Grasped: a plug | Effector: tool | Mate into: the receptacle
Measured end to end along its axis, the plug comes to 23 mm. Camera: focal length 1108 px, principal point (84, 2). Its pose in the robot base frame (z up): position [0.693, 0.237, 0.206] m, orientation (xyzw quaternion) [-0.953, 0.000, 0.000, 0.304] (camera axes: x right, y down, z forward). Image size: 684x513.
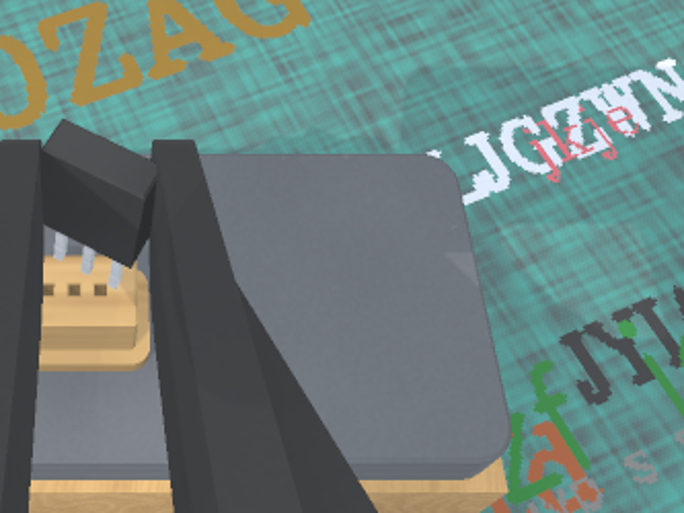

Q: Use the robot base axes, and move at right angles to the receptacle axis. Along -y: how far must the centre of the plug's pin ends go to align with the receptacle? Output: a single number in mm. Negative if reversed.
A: -6.1
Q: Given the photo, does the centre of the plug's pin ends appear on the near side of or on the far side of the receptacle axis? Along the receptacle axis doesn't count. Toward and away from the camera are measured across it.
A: Near side
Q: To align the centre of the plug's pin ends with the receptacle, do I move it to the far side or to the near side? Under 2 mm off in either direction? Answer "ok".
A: Far side
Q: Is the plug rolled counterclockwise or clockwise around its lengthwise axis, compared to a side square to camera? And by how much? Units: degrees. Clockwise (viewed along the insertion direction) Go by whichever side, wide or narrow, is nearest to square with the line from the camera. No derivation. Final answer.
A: Clockwise, 21 deg
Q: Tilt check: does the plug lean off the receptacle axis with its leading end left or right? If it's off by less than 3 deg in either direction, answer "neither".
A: Left
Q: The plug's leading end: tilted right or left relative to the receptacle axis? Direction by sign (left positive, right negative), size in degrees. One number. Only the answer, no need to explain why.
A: 4
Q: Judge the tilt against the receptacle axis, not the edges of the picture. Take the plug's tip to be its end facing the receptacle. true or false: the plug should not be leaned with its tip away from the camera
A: false
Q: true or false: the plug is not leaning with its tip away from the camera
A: true
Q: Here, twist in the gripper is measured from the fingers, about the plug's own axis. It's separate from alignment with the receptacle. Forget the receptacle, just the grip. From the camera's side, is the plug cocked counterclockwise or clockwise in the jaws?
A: clockwise
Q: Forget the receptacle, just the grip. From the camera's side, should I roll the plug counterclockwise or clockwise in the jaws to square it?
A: counterclockwise
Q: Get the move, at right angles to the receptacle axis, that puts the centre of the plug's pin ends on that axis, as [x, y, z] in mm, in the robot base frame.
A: [-1.6, 6.1, 0.0]
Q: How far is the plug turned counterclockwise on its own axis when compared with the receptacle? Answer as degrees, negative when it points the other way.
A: -28
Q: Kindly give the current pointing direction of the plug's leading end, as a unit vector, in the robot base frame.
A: [-0.07, -0.12, -0.99]
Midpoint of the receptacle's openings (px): (74, 289)
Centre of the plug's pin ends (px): (86, 269)
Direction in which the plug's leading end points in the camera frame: [-0.07, 0.67, 0.74]
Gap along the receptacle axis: 22.0 mm
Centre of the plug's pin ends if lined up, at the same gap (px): (72, 220)
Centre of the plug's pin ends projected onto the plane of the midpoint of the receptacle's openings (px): (86, 334)
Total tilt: 8 deg
